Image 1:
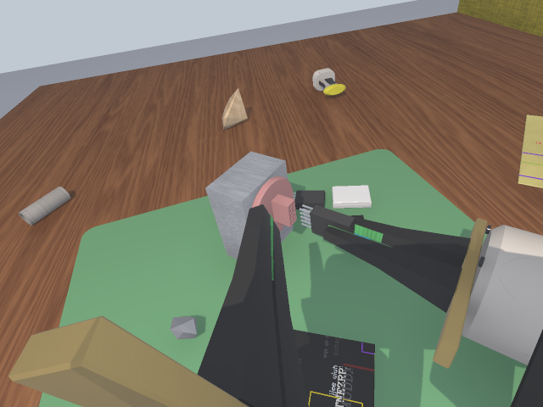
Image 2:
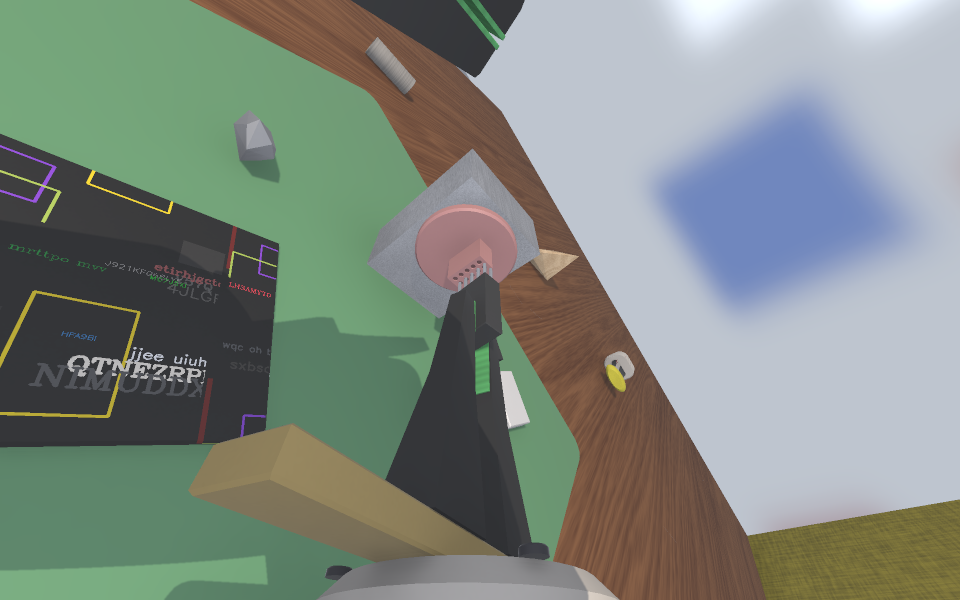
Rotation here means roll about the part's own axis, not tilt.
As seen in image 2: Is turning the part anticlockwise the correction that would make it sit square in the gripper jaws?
no
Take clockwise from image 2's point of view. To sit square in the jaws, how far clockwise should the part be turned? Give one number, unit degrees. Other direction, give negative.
20
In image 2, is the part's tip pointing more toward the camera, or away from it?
away
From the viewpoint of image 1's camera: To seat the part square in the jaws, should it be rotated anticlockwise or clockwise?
clockwise
